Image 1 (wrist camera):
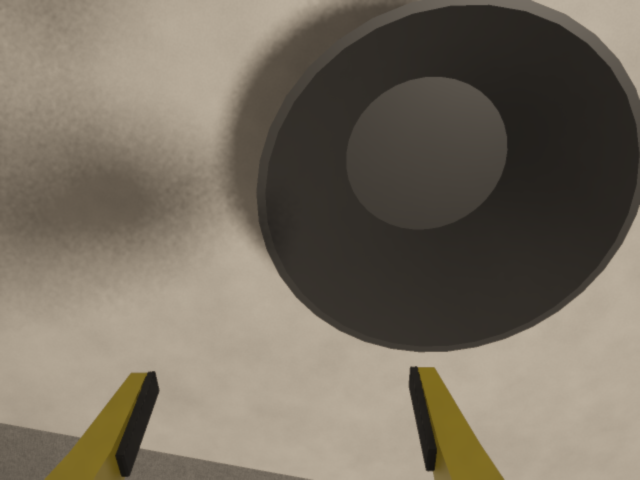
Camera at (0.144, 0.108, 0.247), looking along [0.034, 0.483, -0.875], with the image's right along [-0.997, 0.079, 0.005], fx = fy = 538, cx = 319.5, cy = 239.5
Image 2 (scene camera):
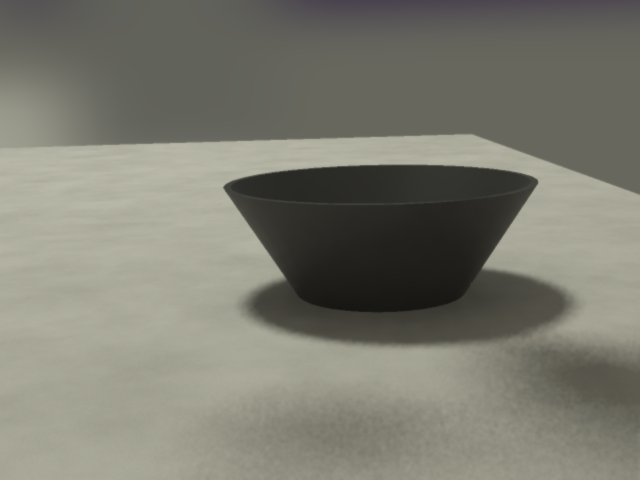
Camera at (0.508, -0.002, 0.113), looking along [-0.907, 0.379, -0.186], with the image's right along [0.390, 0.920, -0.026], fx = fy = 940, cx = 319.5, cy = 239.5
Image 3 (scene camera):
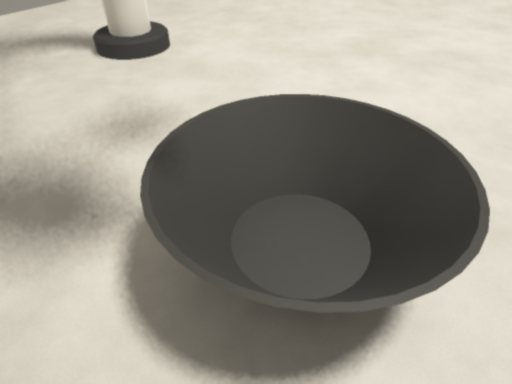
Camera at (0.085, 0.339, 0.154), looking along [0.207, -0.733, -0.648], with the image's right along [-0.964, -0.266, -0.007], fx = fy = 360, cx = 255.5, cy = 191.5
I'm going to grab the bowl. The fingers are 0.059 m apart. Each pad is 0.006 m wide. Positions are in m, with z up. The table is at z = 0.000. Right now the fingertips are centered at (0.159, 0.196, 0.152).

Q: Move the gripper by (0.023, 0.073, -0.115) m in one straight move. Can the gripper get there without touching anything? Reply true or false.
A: false

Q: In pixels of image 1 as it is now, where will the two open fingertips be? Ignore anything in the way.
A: (206, 326) and (326, 324)
